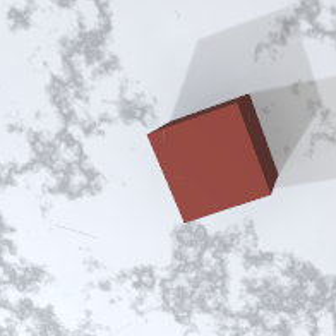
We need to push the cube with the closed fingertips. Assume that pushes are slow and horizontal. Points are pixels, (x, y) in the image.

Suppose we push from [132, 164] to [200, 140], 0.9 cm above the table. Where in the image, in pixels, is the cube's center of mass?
[217, 156]

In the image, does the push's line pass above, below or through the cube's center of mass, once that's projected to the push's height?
Above it

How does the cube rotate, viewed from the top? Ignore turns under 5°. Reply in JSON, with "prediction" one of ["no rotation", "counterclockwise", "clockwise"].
{"prediction": "clockwise"}
